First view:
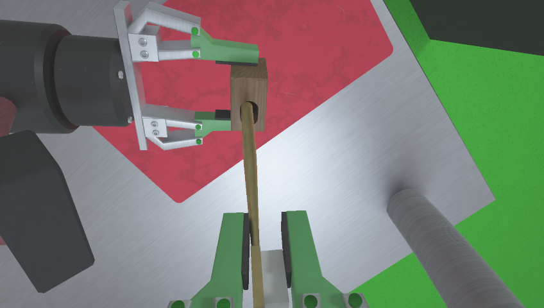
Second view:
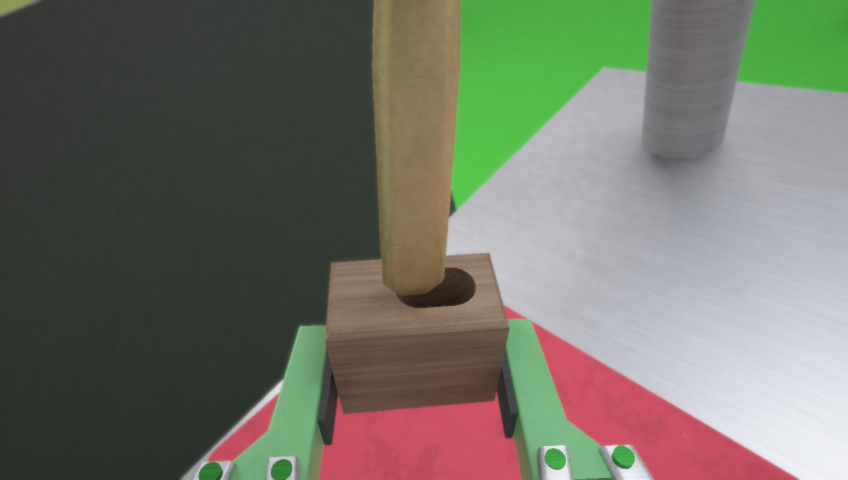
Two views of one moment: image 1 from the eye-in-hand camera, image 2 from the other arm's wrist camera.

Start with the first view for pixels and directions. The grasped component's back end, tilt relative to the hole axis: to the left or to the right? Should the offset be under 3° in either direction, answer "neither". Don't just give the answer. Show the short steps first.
Leading end at (246, 108)
50 mm back along its center line: (249, 155)
If it were straight, that would be at (247, 153)
The difference has a component of 2.7 px to the right
At about 1.74 px/mm, that's 2.7 / 1.74 = 1.6 mm
Its back end leans asin(1.6 / 50) = 2° that way, so its leading end points to the left
Answer: neither
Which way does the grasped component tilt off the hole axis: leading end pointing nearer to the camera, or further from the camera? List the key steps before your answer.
Leading end at (246, 108)
50 mm back along its center line: (249, 155)
If it were straight, that would be at (247, 153)
The difference has a component of 2.1 px further from the camera
At about 1.33 px/mm, that's 2.1 / 1.33 = 1.6 mm
Its back end leans asin(1.6 / 50) = 2° that way, so its leading end points nearer to the camera
Answer: nearer
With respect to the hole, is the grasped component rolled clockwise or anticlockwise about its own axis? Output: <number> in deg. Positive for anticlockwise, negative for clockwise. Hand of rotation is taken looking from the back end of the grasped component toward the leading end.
4
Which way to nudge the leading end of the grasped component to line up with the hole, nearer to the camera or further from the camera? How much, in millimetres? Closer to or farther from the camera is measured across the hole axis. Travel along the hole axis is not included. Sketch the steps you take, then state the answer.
The first view: leading end at (246, 108), hole at (249, 113)
The second view: leading end at (413, 287), hole at (435, 286)
Let g be the gap along the axis, d the offset away from the first view's camera, and s the offset to the right in the first view
s ≈ -1.5 mm
In the first view it looks -3.8 mm out along the axis: 0.53 g + 0.85 d + 0.01 s = -3.8
In the second view it looks -5.6 mm across the axis (right is positive): 0.99 d - 0.15 s = -5.6
Solving: g = 2.3 mm, d = -5.9 mm
Answer: 5.9 mm further
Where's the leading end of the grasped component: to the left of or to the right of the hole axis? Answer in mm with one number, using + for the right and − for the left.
-1.5
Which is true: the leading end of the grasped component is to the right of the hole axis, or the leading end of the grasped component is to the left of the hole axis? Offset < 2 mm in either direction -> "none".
none
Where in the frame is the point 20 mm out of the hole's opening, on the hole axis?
(249, 129)
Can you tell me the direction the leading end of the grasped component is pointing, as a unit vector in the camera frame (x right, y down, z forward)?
[-0.10, -0.66, 0.74]
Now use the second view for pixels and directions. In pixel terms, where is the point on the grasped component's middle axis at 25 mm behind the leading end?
(414, 207)
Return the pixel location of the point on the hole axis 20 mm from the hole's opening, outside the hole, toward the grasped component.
(437, 228)
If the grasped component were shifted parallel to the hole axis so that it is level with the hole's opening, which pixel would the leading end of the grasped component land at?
(413, 293)
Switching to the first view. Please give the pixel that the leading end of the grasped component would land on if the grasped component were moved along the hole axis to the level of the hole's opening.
(246, 106)
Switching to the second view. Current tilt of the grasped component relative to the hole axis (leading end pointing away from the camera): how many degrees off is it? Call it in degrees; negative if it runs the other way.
-2
